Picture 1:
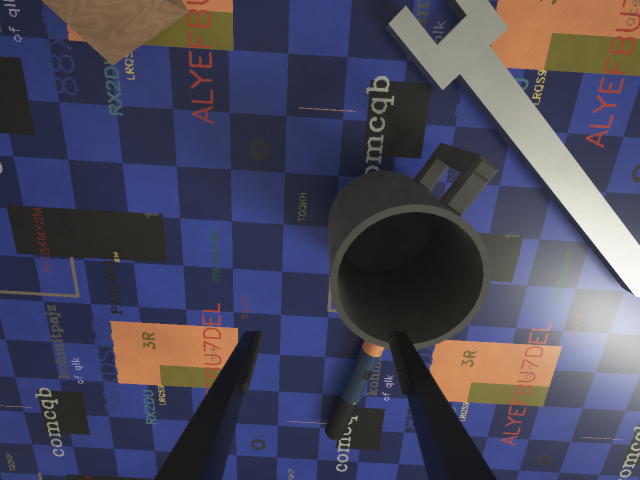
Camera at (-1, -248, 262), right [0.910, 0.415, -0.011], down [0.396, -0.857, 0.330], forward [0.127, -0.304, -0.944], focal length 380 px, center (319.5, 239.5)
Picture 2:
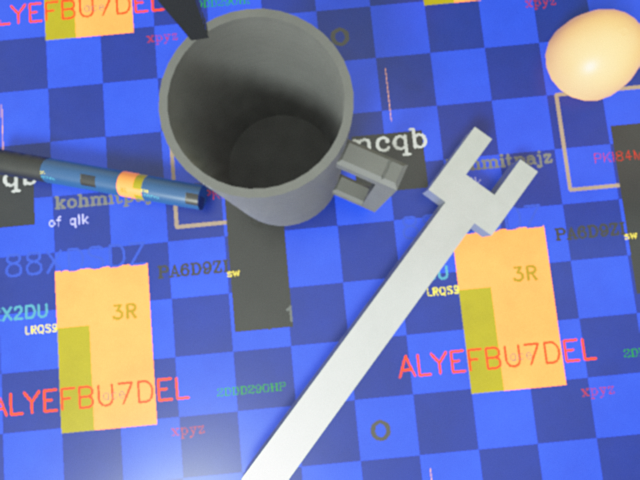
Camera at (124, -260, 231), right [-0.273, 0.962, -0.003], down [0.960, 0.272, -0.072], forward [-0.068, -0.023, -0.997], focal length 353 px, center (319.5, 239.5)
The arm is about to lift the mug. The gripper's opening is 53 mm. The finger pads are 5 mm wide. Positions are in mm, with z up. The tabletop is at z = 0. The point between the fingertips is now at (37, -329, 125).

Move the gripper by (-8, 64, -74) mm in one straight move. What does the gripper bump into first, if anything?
The mug
